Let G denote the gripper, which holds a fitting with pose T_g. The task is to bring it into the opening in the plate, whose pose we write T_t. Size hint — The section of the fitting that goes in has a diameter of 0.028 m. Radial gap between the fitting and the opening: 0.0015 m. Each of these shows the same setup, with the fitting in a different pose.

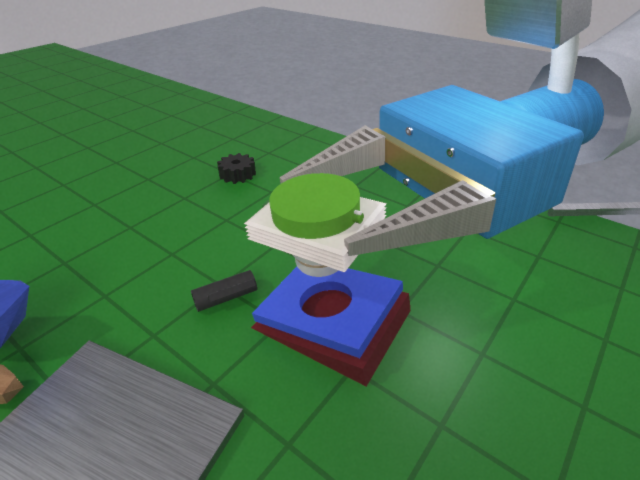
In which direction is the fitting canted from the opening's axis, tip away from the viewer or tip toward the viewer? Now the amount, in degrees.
Away, 6°
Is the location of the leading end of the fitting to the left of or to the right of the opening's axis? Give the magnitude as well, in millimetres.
Right, 2 mm
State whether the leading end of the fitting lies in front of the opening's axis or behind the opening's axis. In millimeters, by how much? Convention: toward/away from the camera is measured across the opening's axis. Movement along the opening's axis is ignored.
Behind, 6 mm
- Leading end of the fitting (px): (320, 260)

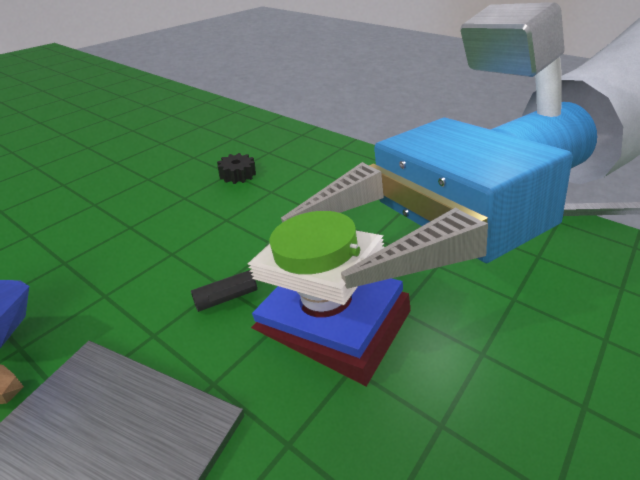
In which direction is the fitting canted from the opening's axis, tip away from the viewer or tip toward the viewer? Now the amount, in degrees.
0°
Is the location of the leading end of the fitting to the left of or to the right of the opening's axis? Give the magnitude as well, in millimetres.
0 mm
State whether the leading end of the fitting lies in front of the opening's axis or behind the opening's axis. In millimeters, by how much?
0 mm
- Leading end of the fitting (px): (324, 295)

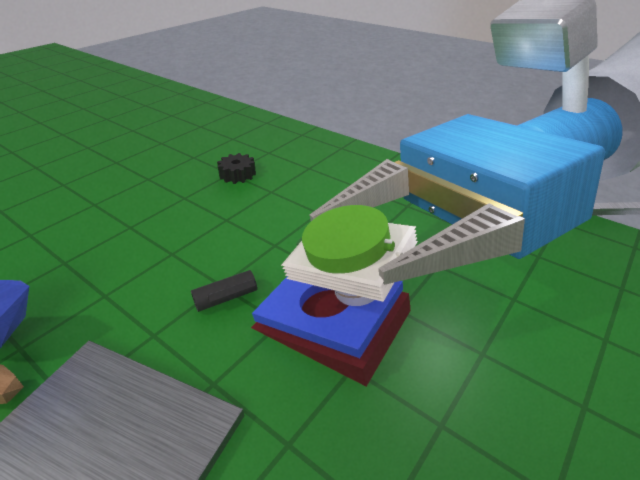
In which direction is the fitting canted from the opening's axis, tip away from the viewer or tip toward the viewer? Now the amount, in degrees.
Away, 3°
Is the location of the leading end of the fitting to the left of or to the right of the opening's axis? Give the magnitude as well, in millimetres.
Right, 20 mm
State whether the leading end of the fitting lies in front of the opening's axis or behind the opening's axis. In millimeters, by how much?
Behind, 1 mm
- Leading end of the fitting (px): (359, 289)

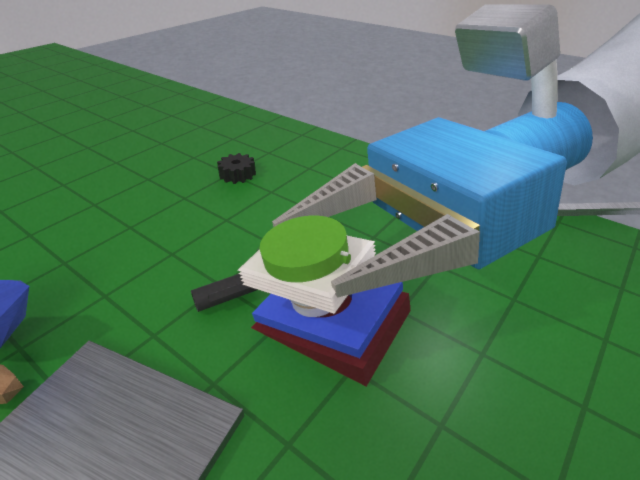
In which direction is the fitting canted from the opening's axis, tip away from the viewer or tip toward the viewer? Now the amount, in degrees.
Away, 2°
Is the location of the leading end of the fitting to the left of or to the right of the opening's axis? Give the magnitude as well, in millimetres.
Left, 5 mm
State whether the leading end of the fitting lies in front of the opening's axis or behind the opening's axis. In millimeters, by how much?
In front, 2 mm
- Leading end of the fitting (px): (316, 300)

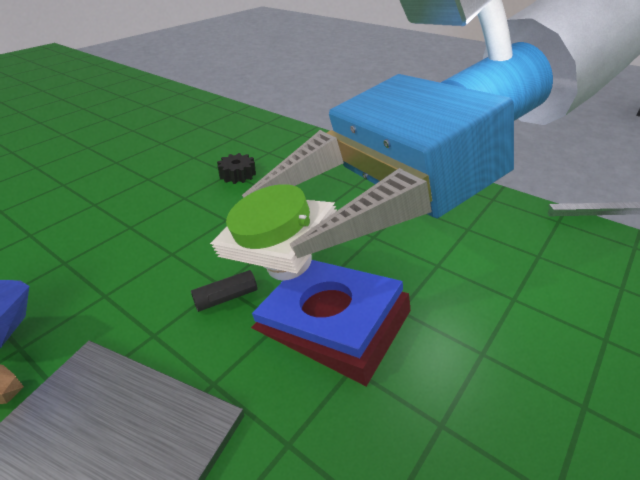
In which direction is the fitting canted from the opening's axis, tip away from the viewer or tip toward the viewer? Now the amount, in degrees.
Away, 4°
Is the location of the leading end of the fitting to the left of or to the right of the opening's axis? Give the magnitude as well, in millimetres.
Left, 16 mm
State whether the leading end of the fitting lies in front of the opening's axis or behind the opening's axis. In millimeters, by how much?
Behind, 23 mm
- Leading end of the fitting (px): (290, 264)

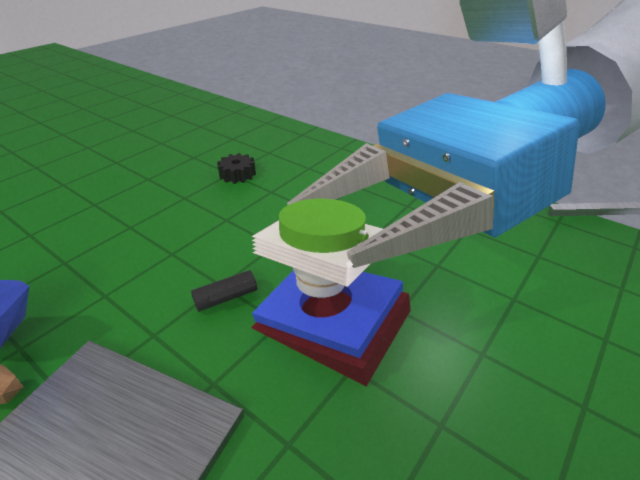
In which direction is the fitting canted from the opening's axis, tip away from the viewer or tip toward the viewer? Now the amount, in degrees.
Toward, 4°
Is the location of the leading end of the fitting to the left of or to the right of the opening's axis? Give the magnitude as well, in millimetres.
Left, 1 mm
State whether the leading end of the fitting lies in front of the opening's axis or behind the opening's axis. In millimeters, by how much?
Behind, 2 mm
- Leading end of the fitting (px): (320, 283)
